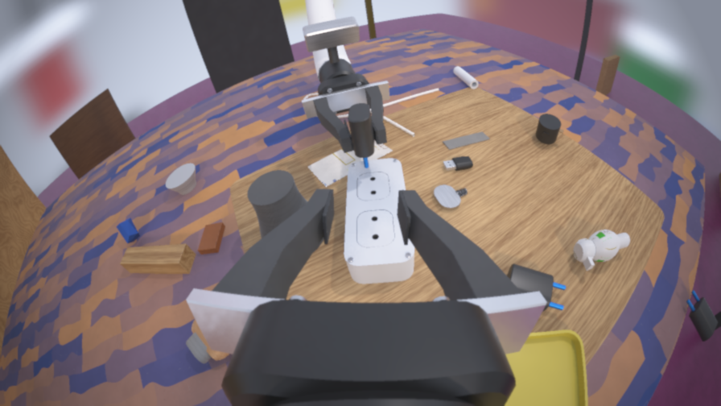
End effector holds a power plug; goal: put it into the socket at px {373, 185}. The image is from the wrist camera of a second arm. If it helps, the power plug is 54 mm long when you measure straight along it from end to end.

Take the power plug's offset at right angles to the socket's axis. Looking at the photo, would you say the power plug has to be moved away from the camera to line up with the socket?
No
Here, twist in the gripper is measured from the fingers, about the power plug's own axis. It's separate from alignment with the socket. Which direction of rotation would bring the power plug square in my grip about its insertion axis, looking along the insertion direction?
Counterclockwise
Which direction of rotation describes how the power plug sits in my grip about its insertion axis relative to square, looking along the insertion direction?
Clockwise
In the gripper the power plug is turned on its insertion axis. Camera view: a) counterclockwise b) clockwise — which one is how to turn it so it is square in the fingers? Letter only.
a
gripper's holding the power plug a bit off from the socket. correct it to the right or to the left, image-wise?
to the right
